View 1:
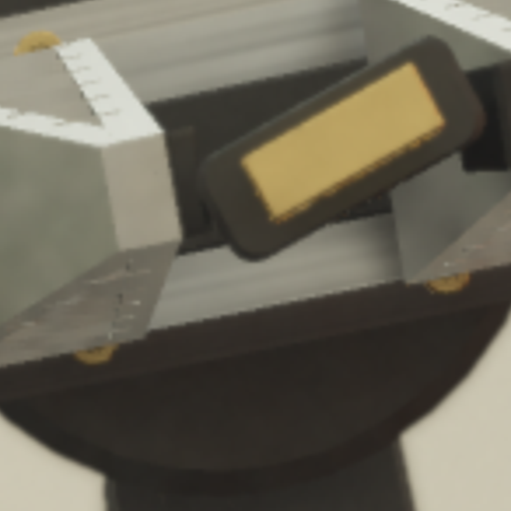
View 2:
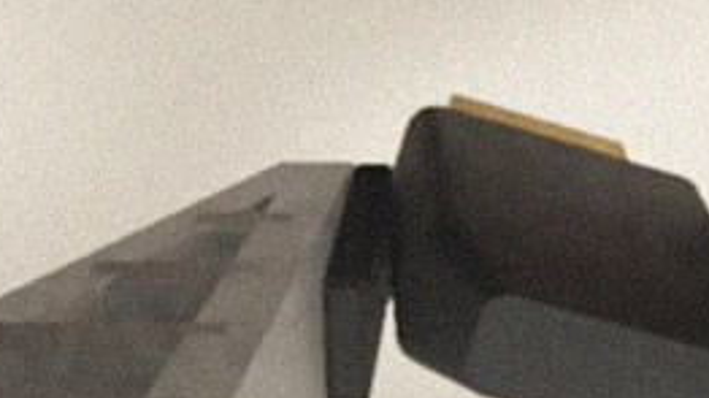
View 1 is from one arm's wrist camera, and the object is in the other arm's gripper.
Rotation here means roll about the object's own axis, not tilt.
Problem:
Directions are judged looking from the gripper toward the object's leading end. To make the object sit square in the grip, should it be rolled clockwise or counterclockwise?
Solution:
counterclockwise
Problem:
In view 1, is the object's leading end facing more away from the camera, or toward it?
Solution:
toward
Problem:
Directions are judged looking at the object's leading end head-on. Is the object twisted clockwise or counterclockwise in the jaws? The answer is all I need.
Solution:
counterclockwise
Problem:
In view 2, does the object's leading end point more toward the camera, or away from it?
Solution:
away
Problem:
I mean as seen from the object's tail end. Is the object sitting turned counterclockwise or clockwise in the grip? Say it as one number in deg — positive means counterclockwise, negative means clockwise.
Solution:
-18
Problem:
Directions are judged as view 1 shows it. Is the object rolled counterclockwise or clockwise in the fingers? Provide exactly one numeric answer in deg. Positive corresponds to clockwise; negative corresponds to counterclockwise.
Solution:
-18
